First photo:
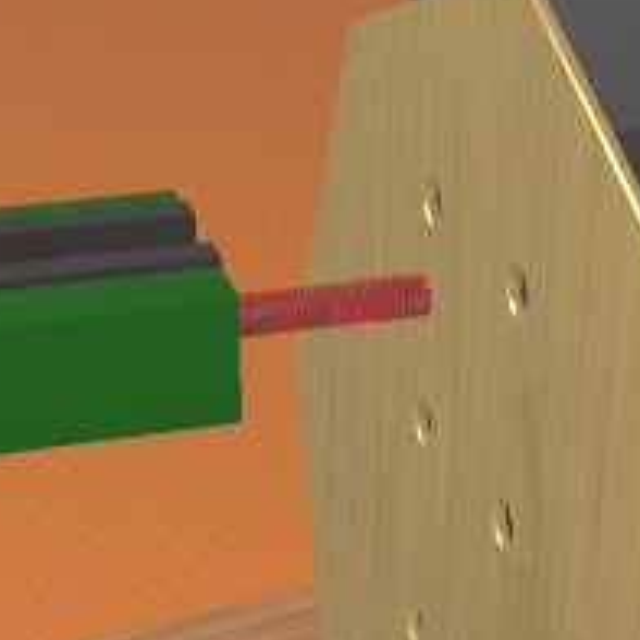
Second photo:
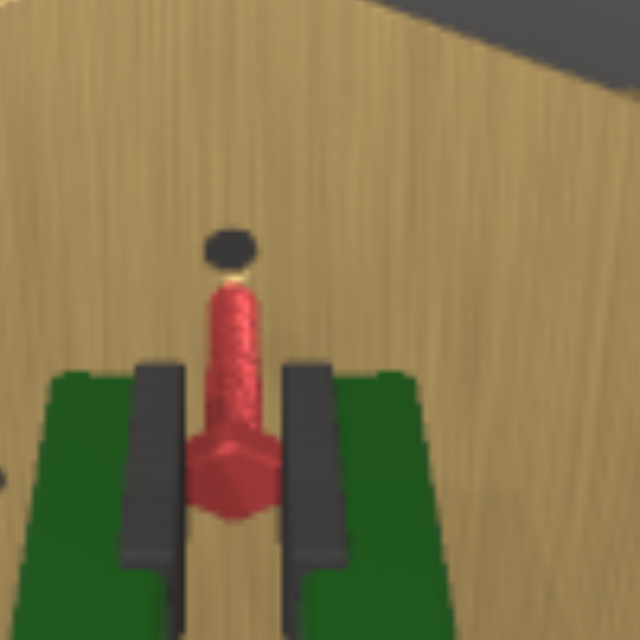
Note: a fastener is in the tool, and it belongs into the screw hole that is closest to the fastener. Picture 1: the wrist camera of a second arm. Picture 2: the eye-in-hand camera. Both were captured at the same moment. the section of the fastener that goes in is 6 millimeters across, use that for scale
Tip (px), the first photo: [425, 294]
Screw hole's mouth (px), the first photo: [516, 290]
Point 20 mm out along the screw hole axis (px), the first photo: [374, 304]
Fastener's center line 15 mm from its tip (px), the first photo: [315, 307]
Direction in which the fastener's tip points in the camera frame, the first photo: [0.94, -0.14, 0.30]
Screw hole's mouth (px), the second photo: [230, 254]
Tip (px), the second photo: [233, 304]
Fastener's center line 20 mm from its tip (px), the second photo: [233, 407]
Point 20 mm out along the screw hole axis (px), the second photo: [236, 342]
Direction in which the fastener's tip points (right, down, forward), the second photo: [0.00, -0.35, 0.94]
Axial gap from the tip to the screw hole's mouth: 13.0 mm
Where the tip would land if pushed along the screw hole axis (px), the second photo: [230, 248]
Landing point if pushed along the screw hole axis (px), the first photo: [517, 285]
